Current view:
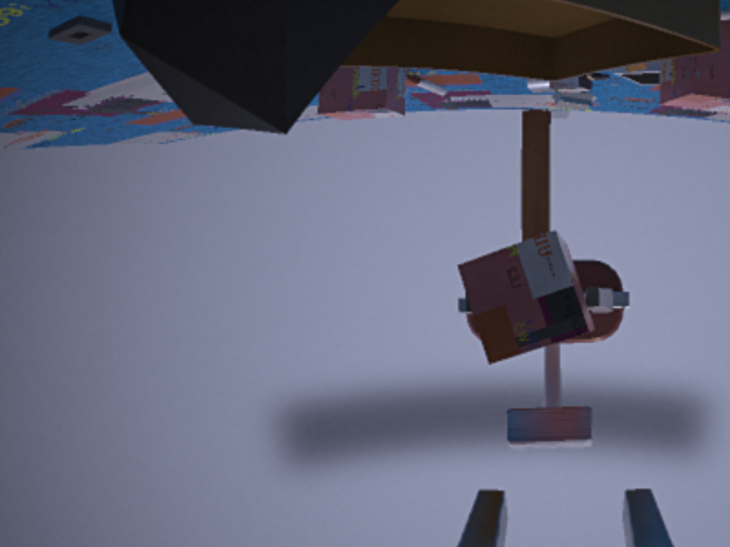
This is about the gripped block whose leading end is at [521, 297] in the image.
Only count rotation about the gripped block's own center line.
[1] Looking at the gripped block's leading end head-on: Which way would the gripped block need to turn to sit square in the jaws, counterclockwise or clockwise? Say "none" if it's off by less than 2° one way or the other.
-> clockwise
